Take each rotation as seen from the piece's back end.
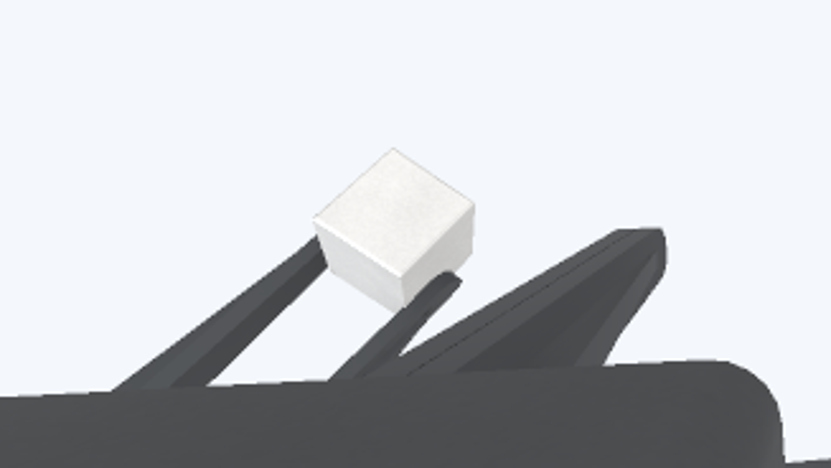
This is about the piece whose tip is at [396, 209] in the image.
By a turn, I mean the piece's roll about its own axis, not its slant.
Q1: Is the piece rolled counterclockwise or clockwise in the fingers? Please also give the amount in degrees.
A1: Clockwise, 8.0°
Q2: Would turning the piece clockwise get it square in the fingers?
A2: No
